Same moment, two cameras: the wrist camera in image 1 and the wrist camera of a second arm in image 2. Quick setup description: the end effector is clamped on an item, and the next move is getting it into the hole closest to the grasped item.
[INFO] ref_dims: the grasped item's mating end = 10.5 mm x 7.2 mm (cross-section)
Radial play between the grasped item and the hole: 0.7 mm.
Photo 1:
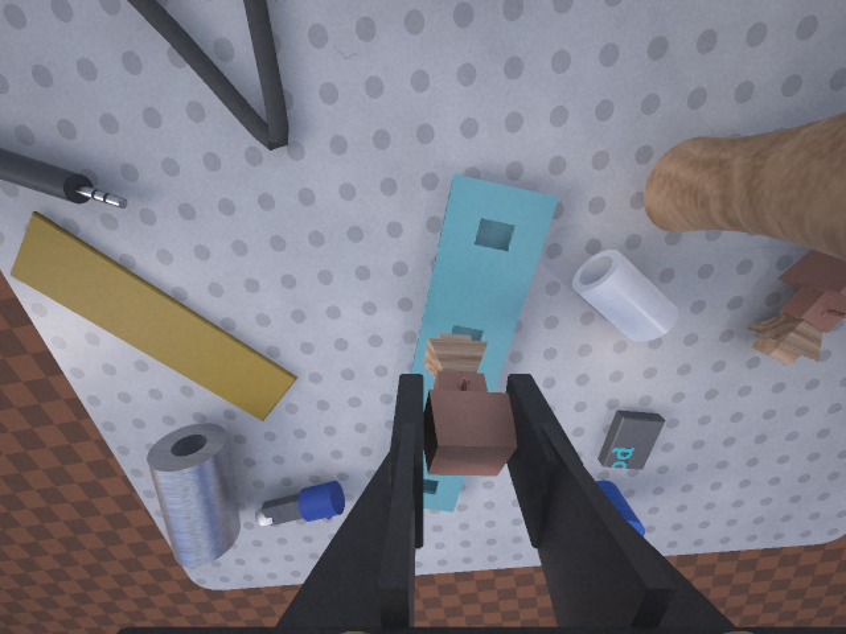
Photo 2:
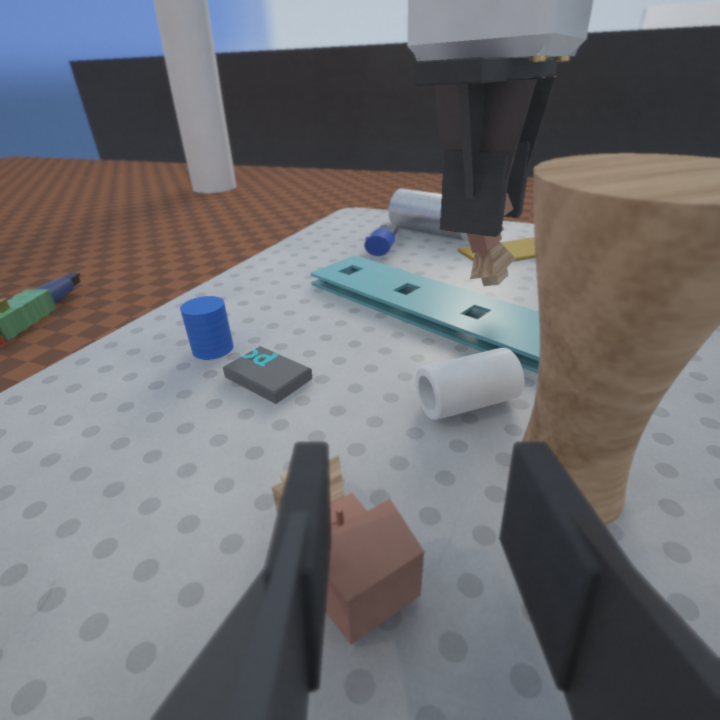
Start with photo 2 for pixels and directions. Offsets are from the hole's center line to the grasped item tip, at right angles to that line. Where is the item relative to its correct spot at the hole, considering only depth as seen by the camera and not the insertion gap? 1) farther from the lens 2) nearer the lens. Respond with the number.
1

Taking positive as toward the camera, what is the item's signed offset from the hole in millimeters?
-5 mm

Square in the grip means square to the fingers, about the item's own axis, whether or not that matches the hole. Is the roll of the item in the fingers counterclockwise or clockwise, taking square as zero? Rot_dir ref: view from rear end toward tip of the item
clockwise

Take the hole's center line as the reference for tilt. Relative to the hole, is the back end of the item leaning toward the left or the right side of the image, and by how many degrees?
Toward the left side, 21 degrees

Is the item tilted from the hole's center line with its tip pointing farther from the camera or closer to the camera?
closer

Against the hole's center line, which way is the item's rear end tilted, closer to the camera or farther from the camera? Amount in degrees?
farther, 4 deg

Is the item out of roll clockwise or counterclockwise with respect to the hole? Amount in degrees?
counterclockwise, 5 deg
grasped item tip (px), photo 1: [452, 341]
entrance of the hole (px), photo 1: [466, 338]
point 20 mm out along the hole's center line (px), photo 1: [474, 364]
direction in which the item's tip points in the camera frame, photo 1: [-0.03, -0.67, 0.74]
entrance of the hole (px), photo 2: [475, 311]
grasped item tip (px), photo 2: [496, 281]
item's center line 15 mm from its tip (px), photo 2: [487, 248]
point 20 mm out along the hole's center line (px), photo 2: [481, 269]
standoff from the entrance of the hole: 13 mm
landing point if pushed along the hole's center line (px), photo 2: [492, 308]
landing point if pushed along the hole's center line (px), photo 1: [449, 325]
